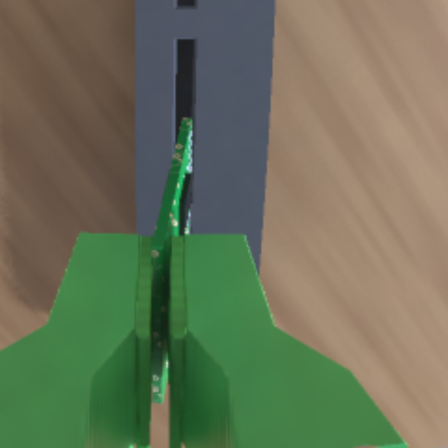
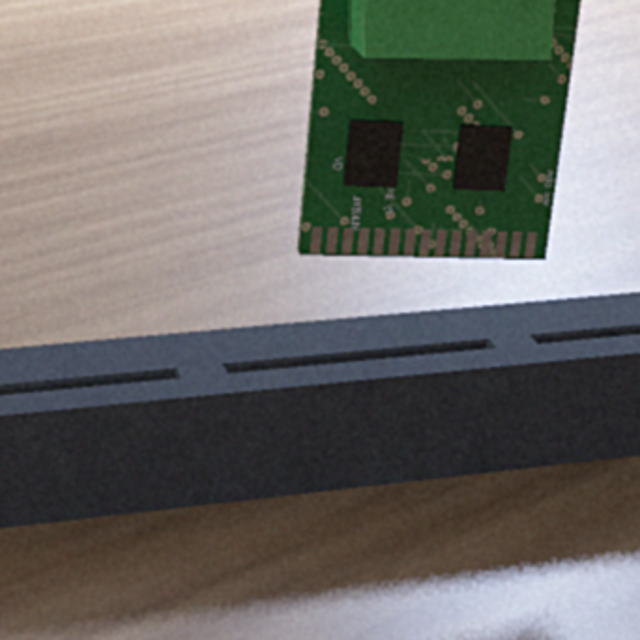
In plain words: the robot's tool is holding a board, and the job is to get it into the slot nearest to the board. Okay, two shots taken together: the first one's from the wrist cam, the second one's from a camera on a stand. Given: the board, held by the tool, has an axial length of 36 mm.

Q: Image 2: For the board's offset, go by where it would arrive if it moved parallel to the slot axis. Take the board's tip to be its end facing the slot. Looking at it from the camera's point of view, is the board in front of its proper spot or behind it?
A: behind
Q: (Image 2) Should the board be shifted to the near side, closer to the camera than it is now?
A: Yes
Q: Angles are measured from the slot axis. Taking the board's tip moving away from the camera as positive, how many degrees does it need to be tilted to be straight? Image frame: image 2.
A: -6°
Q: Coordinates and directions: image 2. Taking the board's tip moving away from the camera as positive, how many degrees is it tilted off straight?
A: 6°
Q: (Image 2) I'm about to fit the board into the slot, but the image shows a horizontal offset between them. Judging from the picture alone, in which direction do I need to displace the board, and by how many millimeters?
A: Left, 8 mm.
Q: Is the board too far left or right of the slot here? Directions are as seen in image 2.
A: right
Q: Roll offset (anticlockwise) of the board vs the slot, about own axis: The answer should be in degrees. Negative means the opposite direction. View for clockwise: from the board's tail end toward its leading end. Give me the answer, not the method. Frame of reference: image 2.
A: 0
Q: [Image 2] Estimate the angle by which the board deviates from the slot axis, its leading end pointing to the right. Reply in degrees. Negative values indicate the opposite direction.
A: -7
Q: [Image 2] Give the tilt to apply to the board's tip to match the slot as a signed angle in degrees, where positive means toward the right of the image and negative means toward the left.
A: +7°
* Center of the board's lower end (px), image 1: (186, 195)
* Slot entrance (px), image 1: (183, 124)
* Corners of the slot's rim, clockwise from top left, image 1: (176, 40), (194, 40), (190, 201), (174, 201)
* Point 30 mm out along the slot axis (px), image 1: (188, 199)
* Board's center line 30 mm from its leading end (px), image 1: (162, 306)
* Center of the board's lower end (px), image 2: (423, 256)
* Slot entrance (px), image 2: (360, 355)
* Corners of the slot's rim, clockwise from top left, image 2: (225, 364), (486, 339), (492, 347), (228, 372)
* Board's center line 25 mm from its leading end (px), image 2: (444, 71)
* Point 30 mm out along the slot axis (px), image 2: (351, 129)
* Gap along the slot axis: 13 mm
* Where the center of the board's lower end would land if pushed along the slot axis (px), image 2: (426, 349)
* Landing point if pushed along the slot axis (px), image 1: (184, 164)
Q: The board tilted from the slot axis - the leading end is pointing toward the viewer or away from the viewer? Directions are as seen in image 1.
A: Toward
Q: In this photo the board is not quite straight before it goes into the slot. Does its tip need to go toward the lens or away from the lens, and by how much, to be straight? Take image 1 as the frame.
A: Away from the lens, 6°
